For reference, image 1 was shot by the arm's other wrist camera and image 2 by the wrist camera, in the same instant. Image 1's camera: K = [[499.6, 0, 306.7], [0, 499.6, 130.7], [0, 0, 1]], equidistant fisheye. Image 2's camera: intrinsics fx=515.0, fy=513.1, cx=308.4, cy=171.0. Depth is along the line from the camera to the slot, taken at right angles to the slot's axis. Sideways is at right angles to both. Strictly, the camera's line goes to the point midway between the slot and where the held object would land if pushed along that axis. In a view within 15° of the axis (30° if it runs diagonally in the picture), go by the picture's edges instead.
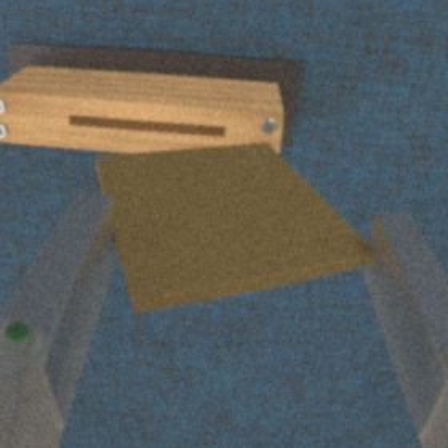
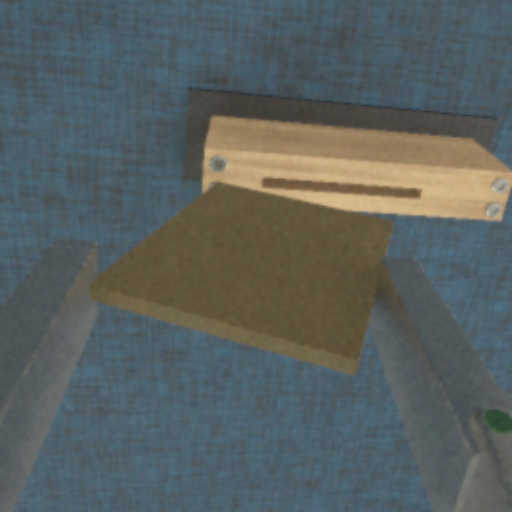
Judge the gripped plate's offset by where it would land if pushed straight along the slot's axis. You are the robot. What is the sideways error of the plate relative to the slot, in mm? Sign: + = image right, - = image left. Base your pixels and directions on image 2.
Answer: -16.7 mm
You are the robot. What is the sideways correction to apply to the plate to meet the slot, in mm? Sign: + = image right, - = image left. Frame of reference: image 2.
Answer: +16.7 mm
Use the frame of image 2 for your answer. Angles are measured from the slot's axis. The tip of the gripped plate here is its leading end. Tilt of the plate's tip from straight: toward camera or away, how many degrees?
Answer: Away, 10°
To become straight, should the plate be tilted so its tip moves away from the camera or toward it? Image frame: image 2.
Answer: It should be tilted so its tip moves toward the camera.
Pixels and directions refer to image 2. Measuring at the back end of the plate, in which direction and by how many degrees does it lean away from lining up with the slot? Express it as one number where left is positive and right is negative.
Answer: +19°
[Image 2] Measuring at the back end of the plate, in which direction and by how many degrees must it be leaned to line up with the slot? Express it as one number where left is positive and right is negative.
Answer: -19°
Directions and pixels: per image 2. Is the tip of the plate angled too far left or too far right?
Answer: Too far right
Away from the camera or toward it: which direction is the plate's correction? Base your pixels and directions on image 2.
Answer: Away from the camera.
